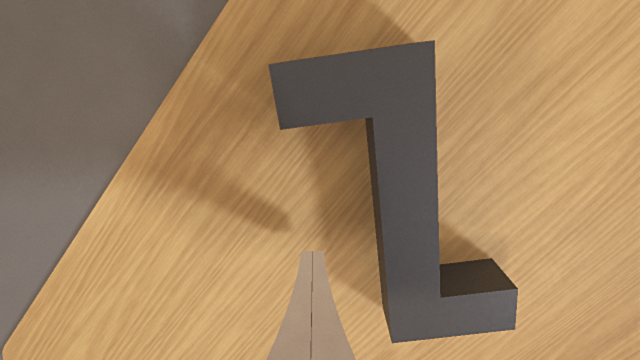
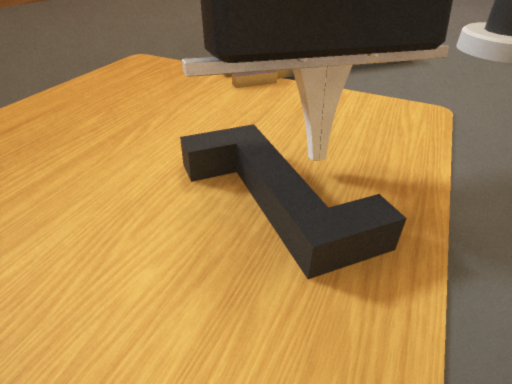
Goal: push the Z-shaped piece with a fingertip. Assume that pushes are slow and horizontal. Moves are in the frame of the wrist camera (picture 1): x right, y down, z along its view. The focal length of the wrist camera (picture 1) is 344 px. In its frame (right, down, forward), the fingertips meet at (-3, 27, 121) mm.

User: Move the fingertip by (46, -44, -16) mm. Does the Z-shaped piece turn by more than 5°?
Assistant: Yes
